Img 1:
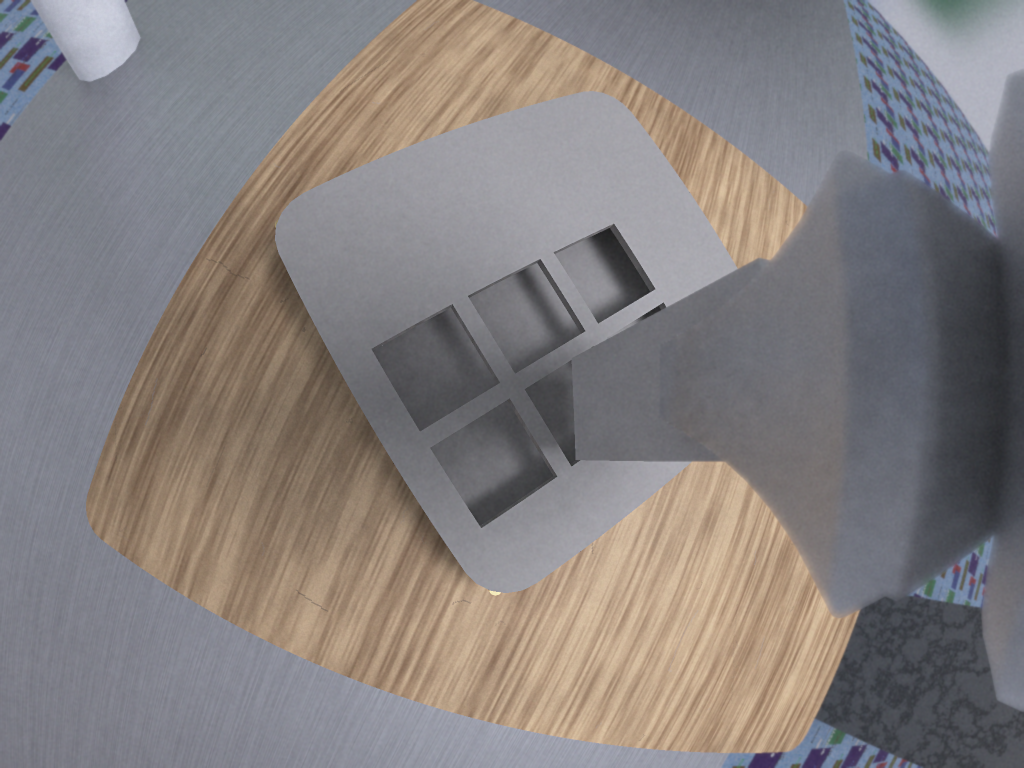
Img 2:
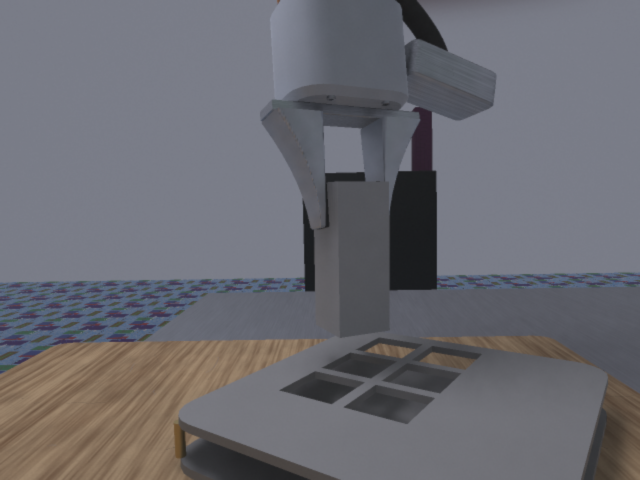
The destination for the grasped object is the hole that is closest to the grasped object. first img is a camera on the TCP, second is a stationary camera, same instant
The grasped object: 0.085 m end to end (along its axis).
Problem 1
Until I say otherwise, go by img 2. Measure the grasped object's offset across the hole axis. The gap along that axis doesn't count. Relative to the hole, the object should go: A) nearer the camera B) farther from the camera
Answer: A

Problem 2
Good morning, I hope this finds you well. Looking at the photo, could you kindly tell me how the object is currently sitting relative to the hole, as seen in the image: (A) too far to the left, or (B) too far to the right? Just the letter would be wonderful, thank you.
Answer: A

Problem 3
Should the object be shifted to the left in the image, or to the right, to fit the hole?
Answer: It should be shifted to the right.
